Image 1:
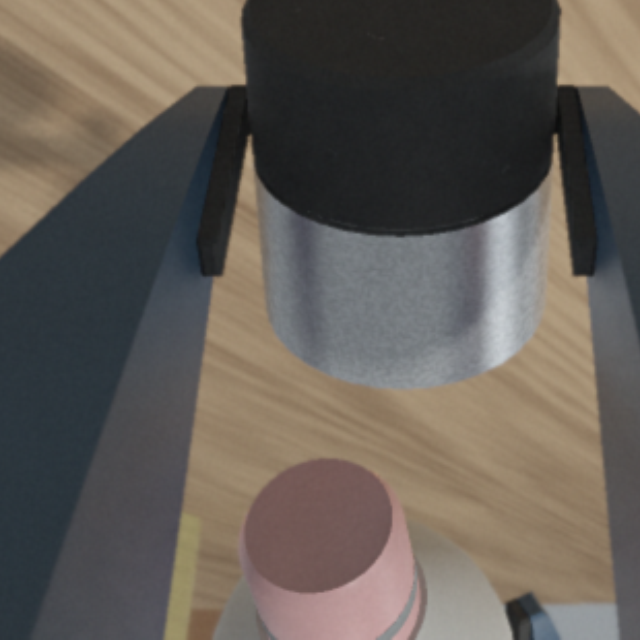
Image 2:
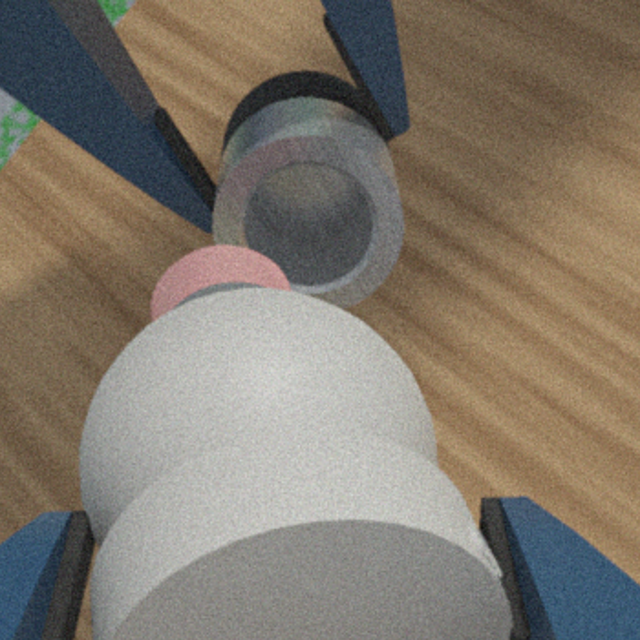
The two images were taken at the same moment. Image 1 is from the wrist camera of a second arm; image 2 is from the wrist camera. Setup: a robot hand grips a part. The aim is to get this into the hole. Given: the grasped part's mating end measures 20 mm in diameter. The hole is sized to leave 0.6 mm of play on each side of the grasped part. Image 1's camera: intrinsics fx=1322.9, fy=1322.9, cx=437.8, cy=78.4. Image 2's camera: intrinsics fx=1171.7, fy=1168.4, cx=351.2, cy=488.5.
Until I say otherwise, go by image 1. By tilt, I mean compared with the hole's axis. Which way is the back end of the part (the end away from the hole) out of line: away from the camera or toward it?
Away from the camera
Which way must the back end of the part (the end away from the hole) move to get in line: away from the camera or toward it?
Toward it
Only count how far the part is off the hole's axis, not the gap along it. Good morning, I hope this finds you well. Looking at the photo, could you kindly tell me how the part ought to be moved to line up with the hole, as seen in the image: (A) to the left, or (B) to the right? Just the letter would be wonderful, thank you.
B
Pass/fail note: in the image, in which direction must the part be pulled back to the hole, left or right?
Right
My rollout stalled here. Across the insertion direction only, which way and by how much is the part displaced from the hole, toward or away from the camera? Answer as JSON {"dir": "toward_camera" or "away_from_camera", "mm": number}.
{"dir": "toward_camera", "mm": 7}
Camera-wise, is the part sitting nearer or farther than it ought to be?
nearer
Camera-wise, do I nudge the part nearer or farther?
farther
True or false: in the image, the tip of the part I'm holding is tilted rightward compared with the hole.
False
